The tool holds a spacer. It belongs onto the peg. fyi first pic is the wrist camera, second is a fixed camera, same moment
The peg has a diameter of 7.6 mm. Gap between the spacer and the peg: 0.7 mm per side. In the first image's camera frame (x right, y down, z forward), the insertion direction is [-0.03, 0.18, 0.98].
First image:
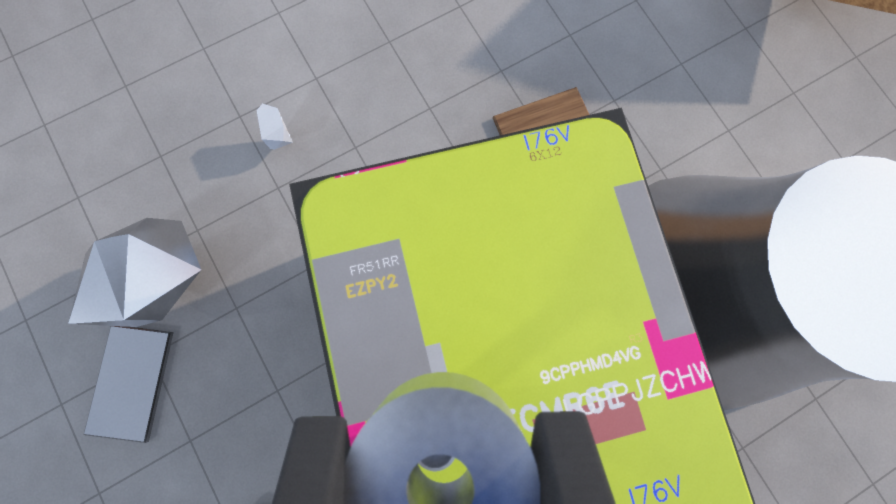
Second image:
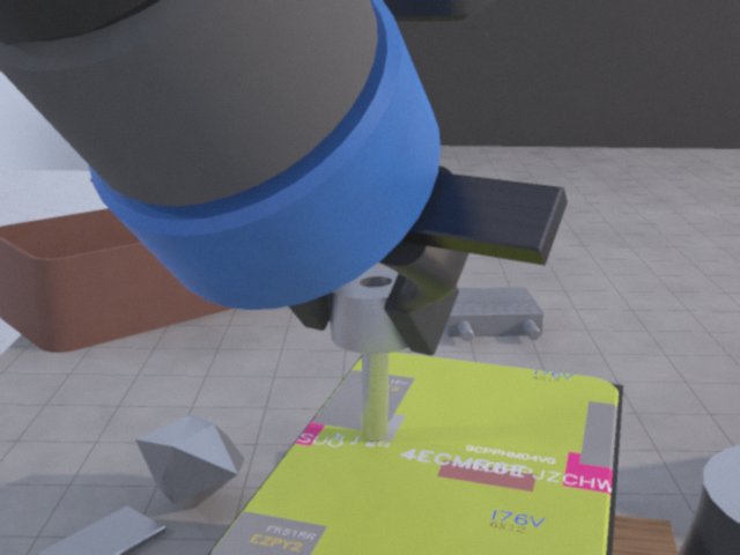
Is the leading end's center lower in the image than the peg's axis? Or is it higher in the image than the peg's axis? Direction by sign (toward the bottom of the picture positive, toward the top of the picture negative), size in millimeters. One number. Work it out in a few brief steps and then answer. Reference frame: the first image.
Leading end at (443, 453), peg at (435, 448)
Gap along the axis ≈ 1.0 mm
Pushed straight on, it lands at (443, 452)
Its miss has a component of 3.8 px toward the bottom of the picture
Scale that way ≈ 6.36 px/mm
Offset = 3.8 / 6.36 = 0.6 mm
Answer: +0.6
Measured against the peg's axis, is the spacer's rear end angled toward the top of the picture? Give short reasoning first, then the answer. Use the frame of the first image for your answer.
Leading end at (443, 453)
10 mm back along its center line: (441, 475)
If it were straight, that would be at (445, 472)
The difference has a component of 2.8 px toward the bottom of the picture
At about 7.44 px/mm, that's 2.8 / 7.44 = 0.4 mm
Its rear end leans asin(0.4 / 10) = 2° that way, so its leading end points toward the top of the picture
Answer: no
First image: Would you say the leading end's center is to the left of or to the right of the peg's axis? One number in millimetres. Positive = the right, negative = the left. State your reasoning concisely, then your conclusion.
Leading end at (443, 453), peg at (435, 448)
Gap along the axis ≈ 1.0 mm
Pushed straight on, it lands at (443, 452)
Its miss has a component of 8.2 px to the right
Scale that way ≈ 5.98 px/mm
Offset = 8.2 / 5.98 = 1.4 mm
Answer: +1.4
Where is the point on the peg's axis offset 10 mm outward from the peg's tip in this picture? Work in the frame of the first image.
(435, 466)
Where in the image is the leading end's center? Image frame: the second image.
(378, 334)
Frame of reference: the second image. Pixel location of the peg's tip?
(375, 336)
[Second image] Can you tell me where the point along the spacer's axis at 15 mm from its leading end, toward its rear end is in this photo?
(375, 283)
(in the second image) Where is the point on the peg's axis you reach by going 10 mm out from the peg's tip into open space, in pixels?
(376, 302)
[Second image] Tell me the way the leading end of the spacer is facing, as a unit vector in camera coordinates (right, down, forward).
[0.06, 0.95, 0.32]
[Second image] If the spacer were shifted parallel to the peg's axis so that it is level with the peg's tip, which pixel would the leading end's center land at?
(378, 338)
